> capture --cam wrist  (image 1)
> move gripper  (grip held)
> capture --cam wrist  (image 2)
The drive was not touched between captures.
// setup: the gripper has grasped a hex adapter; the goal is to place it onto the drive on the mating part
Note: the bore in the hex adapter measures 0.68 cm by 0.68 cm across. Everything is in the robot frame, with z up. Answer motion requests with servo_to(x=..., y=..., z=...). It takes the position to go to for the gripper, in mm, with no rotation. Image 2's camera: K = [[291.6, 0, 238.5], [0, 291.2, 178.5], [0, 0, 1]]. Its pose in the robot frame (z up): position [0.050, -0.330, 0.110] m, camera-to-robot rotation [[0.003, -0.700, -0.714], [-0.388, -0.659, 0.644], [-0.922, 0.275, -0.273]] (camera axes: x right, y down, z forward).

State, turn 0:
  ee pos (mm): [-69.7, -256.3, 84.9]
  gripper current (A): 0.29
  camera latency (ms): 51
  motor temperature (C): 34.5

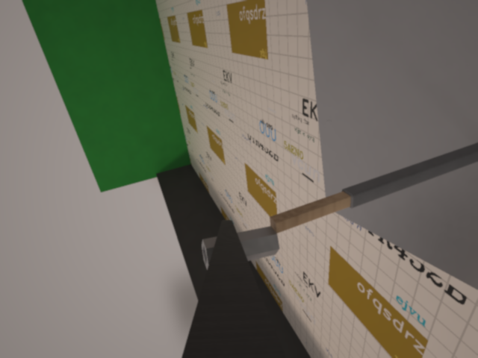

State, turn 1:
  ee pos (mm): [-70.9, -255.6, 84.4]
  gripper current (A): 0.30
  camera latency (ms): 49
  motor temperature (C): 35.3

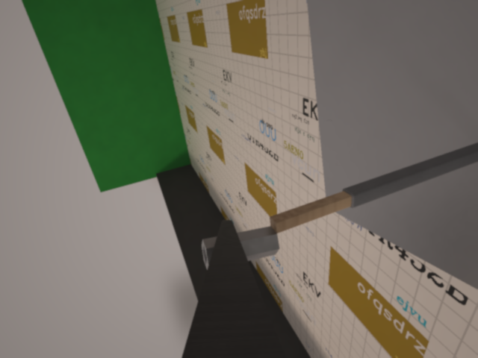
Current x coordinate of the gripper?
-70.9 mm
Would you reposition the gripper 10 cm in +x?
servo_to(x=29.1, y=-255.6, z=84.4)
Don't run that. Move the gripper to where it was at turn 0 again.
servo_to(x=-69.7, y=-256.3, z=84.9)
